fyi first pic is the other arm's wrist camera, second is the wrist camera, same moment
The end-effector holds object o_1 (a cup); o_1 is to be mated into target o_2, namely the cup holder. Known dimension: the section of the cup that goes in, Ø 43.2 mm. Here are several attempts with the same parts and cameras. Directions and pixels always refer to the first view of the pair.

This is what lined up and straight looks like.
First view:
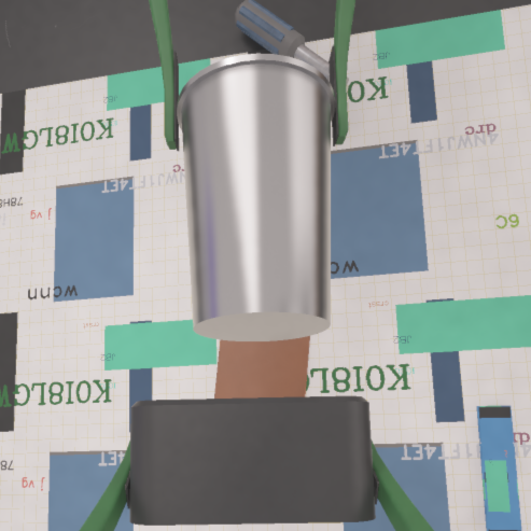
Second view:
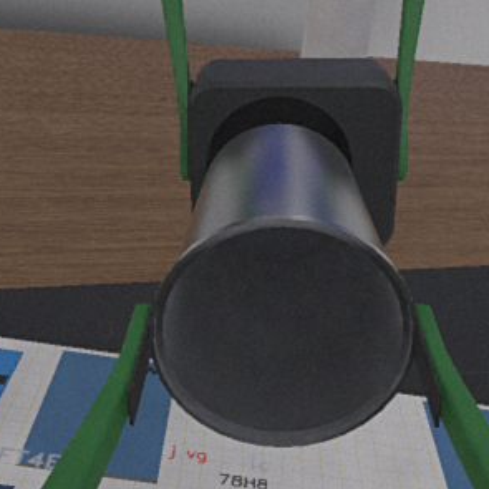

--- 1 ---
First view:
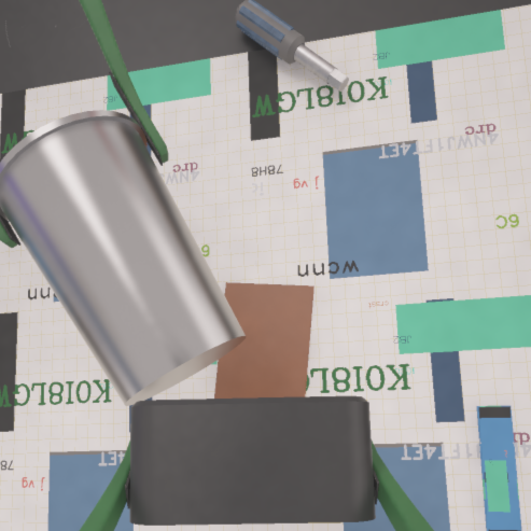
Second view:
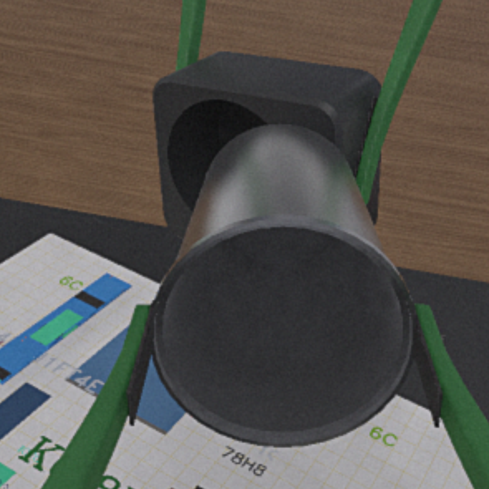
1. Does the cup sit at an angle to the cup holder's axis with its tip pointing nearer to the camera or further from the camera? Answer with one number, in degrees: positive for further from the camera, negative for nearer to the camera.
+3
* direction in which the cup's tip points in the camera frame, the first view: [0.50, 0.86, -0.07]
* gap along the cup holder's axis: 10.7 mm

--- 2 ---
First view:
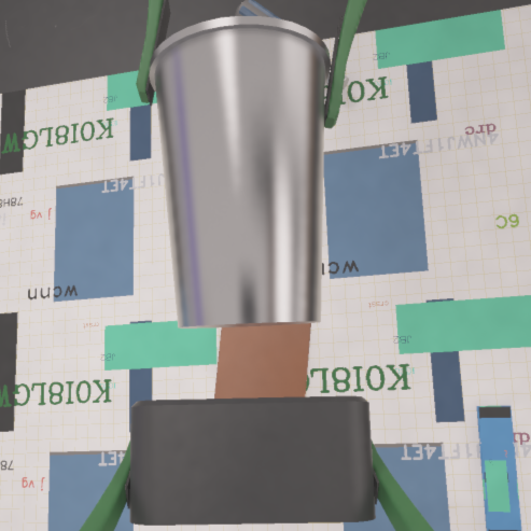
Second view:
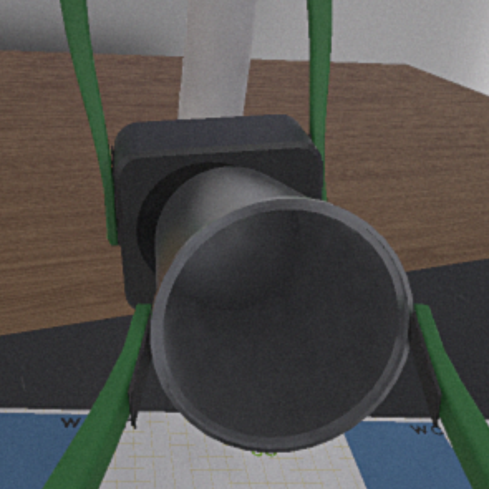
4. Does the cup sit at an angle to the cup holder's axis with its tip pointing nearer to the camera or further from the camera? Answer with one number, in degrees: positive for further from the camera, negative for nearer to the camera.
+11
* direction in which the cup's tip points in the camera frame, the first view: [0.04, 1.00, 0.06]
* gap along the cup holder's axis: 23.7 mm

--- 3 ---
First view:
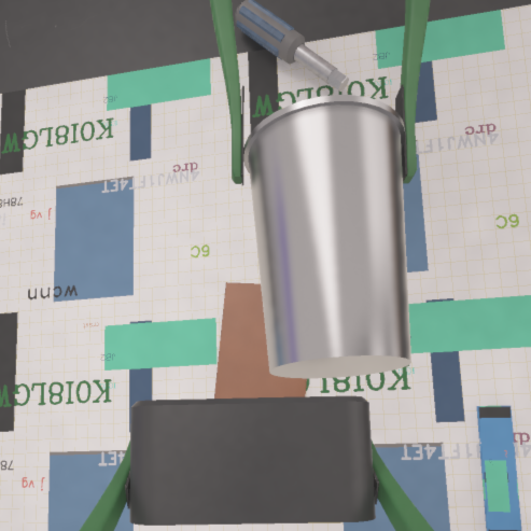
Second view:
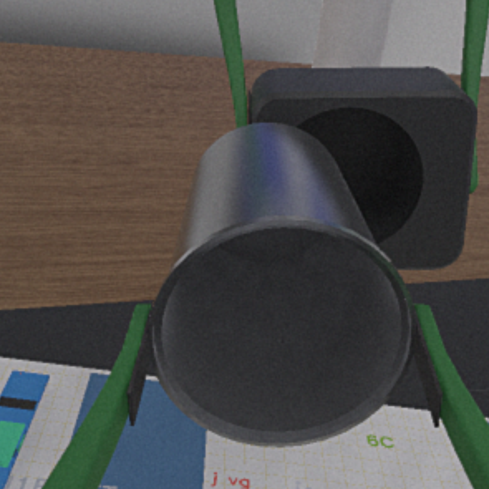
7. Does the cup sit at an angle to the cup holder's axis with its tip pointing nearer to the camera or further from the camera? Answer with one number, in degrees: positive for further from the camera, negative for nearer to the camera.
-1
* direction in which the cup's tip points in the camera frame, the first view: [0.04, 0.99, -0.16]
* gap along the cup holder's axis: 10.7 mm

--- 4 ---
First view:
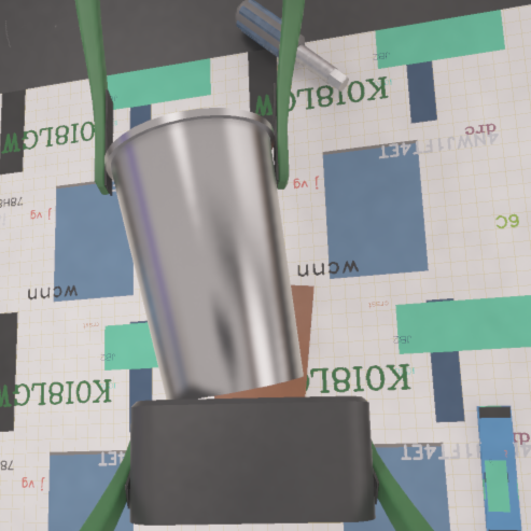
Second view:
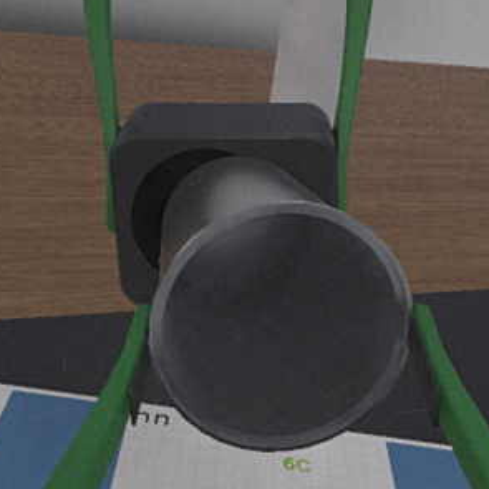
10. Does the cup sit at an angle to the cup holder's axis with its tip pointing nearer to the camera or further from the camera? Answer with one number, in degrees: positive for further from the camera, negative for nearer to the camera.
+9
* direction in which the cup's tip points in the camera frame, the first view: [0.19, 0.98, 0.01]
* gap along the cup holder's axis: 5.2 mm

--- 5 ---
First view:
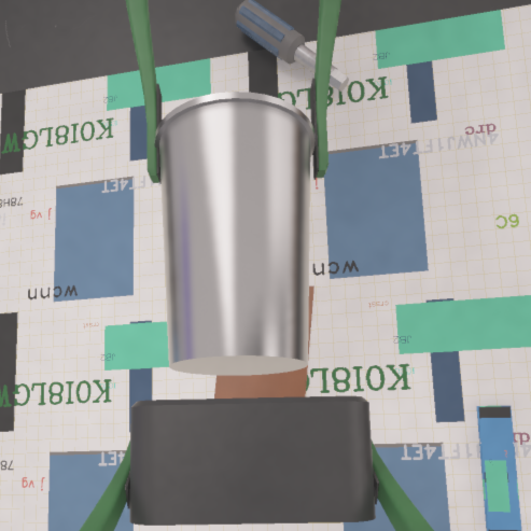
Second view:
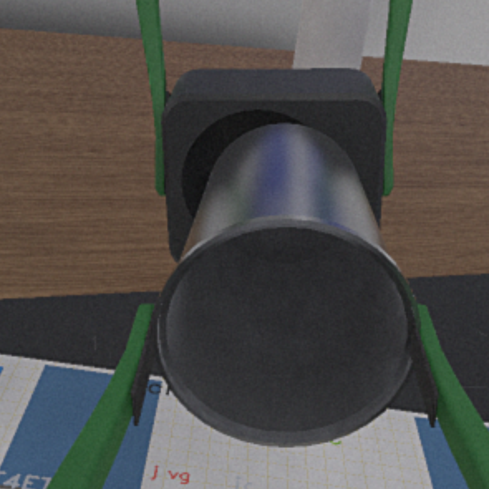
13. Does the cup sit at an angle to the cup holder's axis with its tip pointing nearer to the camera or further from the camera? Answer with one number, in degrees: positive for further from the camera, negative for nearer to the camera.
0
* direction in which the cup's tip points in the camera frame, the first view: [0.01, 0.99, -0.14]
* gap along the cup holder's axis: 11.8 mm
